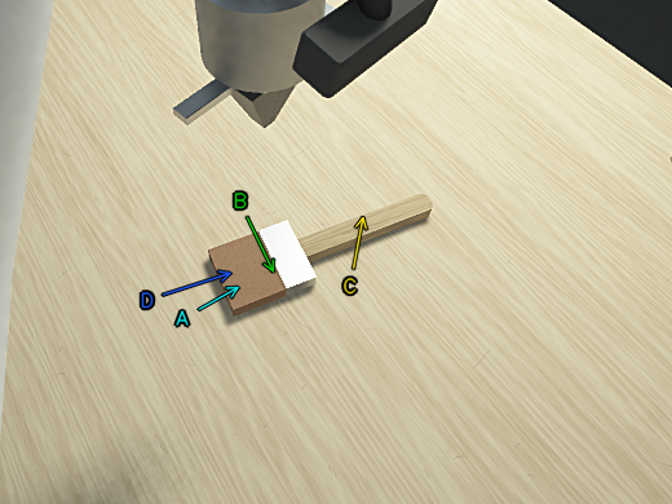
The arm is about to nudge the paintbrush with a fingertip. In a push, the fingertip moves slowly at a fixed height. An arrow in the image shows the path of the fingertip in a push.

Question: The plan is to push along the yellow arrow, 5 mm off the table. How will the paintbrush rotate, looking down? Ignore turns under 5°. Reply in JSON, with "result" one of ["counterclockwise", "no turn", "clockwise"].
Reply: {"result": "counterclockwise"}
